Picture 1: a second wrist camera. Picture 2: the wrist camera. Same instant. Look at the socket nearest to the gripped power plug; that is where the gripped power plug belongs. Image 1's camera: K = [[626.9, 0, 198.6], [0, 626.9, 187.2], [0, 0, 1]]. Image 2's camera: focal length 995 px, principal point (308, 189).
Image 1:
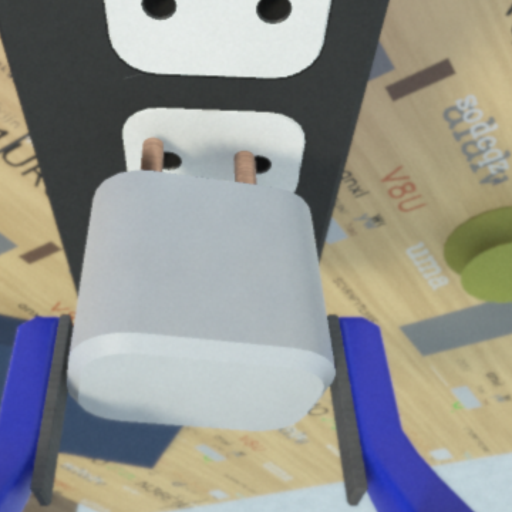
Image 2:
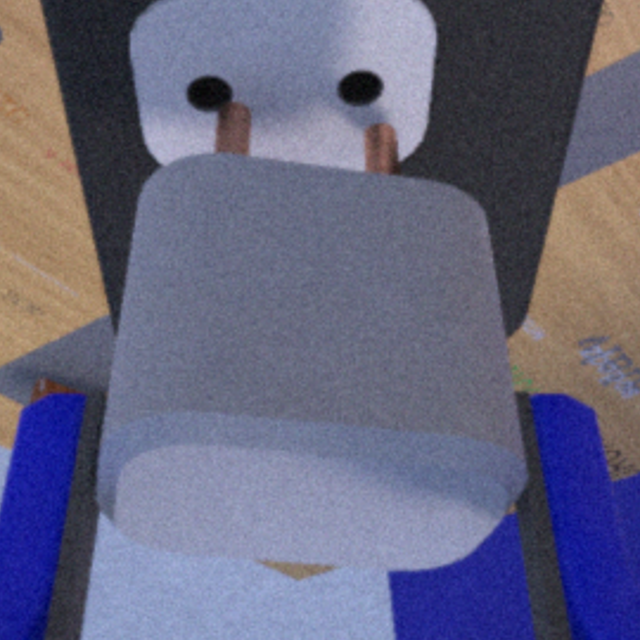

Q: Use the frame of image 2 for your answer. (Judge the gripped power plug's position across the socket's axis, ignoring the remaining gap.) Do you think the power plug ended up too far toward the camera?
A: No
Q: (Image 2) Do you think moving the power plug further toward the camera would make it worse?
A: No
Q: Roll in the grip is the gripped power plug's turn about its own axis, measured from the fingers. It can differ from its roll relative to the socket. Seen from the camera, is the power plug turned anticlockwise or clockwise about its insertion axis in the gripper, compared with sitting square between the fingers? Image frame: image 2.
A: Clockwise
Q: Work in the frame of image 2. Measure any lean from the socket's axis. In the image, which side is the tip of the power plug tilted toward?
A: Right
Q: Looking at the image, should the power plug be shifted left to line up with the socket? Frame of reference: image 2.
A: Yes
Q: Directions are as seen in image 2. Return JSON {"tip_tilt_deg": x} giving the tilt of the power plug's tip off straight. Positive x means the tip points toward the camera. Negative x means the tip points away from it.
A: {"tip_tilt_deg": 3}
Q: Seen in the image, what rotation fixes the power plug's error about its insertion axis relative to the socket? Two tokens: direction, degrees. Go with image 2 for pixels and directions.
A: anticlockwise 11
